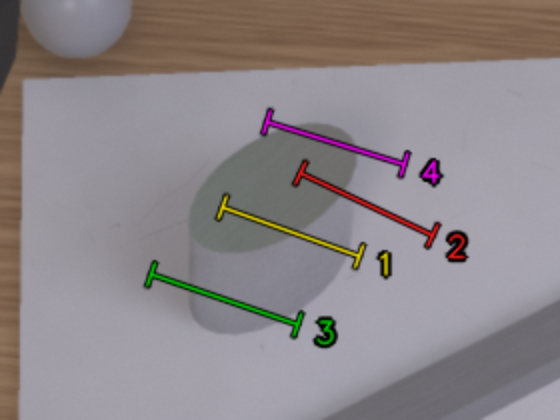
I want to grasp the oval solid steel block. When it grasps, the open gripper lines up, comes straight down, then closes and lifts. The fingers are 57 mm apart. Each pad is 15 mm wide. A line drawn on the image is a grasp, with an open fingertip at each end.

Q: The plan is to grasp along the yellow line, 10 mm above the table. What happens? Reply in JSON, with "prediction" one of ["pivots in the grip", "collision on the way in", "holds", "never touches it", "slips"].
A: {"prediction": "holds"}
